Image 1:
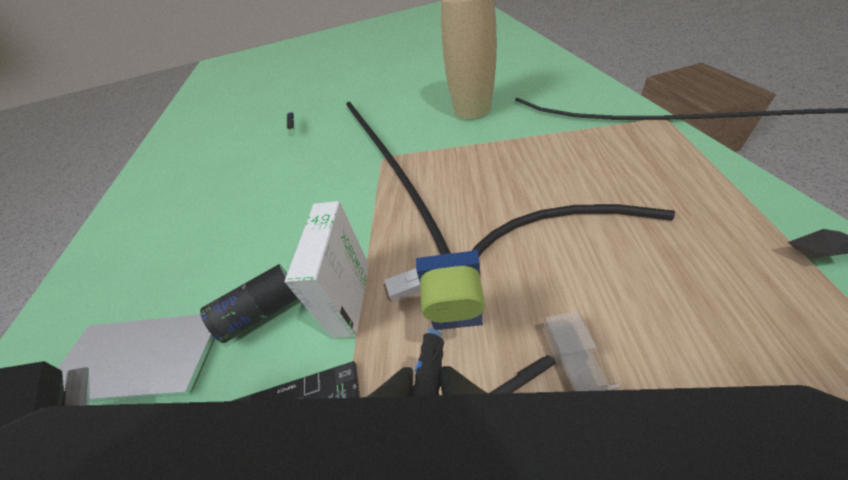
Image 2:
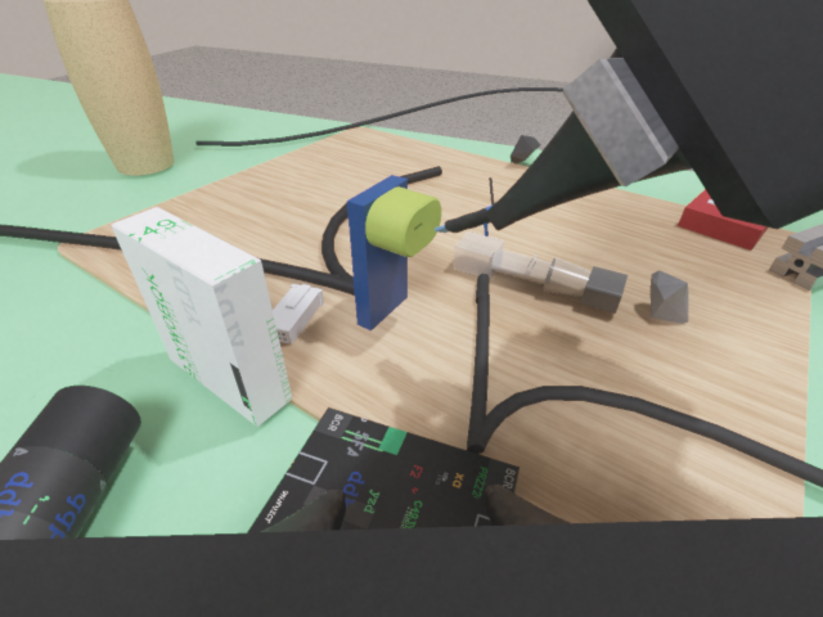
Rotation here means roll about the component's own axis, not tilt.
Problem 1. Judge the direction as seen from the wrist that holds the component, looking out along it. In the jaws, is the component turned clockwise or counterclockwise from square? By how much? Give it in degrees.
clockwise, 24°
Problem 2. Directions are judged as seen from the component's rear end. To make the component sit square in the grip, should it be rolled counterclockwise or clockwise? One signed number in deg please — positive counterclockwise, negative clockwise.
24
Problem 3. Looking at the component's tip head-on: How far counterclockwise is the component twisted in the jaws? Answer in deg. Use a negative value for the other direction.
24
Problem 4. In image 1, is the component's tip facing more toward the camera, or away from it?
away
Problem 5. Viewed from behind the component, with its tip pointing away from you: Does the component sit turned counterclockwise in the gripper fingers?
no
